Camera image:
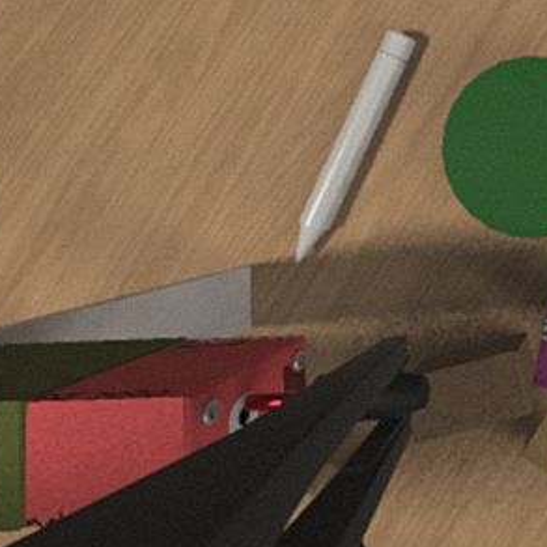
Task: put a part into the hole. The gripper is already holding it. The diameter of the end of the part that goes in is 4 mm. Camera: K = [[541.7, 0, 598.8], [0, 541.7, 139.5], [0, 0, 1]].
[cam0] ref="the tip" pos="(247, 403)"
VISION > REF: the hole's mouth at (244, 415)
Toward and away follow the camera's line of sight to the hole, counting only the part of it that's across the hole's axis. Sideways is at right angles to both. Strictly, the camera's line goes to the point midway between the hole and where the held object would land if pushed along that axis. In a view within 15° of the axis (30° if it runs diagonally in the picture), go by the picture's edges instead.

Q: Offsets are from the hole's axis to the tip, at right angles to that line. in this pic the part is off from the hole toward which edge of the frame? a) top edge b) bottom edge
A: a

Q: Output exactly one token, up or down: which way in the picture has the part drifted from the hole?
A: up

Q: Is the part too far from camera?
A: No

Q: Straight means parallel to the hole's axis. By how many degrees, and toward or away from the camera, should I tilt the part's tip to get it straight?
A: 2 degrees, toward the camera.

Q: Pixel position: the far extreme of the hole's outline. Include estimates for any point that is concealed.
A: (249, 415)

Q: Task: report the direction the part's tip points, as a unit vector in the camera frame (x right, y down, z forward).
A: [-0.99, 0.09, 0.06]

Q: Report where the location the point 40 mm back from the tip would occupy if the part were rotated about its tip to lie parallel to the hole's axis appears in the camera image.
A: (410, 397)

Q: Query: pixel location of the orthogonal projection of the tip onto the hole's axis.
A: (250, 415)

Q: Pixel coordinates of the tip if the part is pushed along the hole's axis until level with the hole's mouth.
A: (241, 403)

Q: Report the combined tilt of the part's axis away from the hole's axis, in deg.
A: 2°
